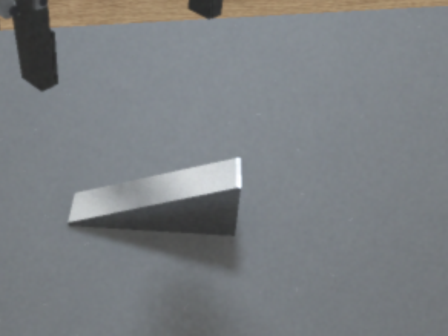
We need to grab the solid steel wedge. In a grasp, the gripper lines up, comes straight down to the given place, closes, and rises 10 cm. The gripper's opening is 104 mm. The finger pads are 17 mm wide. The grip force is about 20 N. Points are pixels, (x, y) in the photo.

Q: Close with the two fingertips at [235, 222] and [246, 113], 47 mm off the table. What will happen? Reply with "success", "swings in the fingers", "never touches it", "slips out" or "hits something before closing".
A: never touches it
